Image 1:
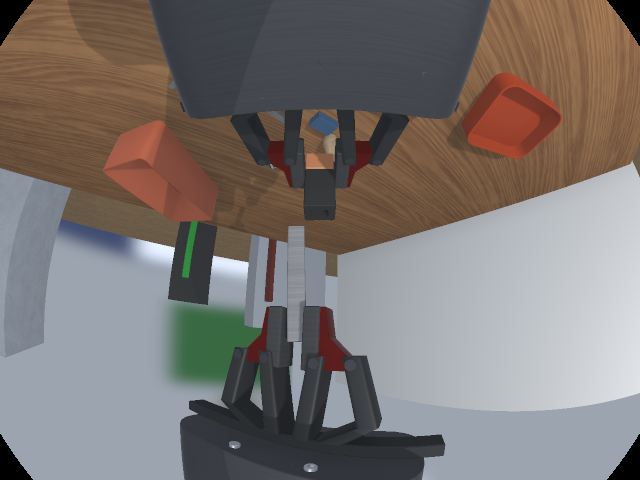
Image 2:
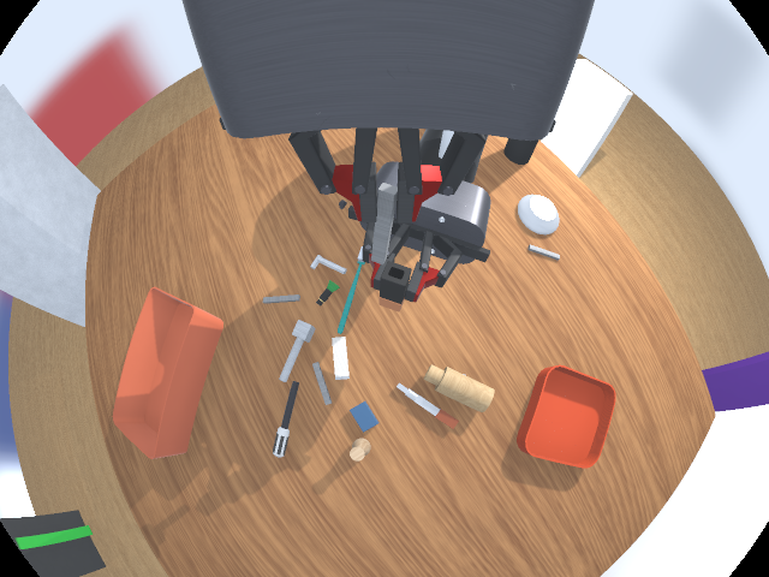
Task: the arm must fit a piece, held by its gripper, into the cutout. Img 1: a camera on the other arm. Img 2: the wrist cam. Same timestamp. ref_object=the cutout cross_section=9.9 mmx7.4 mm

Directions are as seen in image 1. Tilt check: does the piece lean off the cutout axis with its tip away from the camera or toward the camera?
away
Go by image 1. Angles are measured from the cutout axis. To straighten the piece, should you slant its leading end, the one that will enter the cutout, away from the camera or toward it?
toward
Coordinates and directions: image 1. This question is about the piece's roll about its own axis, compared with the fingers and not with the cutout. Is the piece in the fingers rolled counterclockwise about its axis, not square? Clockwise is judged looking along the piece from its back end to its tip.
no
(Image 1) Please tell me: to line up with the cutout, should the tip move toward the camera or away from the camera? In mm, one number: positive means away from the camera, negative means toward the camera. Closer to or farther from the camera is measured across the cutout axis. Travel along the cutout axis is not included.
-1.1
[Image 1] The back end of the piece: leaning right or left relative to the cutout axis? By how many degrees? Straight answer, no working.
right, 2°
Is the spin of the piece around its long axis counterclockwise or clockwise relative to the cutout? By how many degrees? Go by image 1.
clockwise, 1°
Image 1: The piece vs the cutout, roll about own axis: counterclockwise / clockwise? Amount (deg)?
clockwise, 1°
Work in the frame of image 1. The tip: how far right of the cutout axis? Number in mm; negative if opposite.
-12.7
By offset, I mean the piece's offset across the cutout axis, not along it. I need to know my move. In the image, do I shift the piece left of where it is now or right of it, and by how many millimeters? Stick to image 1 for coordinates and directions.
Right of it, 12.7 mm
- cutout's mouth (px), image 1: (319,213)
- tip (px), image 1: (296,229)
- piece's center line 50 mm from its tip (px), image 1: (297,322)
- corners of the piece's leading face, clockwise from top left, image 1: (287,226), (304,225), (304,231), (288,232)
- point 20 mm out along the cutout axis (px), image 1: (319,245)
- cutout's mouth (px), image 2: (396,273)
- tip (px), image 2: (378,259)
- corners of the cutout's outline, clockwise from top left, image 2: (391,266), (405,271), (401,279), (387,275)
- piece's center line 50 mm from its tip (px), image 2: (386,201)
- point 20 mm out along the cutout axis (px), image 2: (399,255)
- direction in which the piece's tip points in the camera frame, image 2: [-0.10, 0.49, 0.86]
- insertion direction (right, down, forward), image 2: [-0.04, 0.48, 0.88]
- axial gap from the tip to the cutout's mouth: 9.8 mm
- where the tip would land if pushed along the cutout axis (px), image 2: (378,267)
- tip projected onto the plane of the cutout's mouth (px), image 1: (297,213)
